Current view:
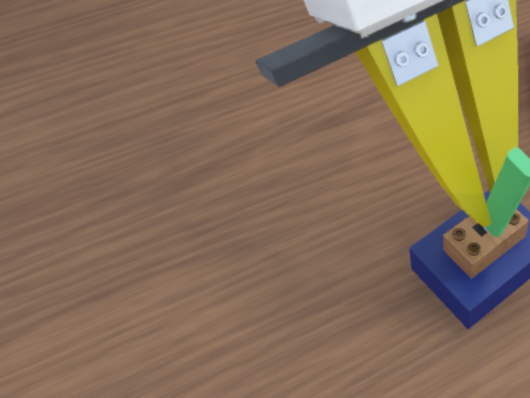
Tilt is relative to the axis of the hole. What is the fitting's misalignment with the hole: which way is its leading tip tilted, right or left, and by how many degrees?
Left, 8 degrees

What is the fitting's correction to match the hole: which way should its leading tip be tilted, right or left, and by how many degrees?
Right, 8 degrees

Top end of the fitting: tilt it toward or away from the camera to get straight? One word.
away

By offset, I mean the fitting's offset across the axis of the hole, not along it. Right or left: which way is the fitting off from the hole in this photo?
It's off to the right.

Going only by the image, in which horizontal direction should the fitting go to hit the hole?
Leftward

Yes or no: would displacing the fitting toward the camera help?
No

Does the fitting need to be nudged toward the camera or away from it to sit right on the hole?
Away from it

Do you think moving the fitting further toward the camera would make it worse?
Yes
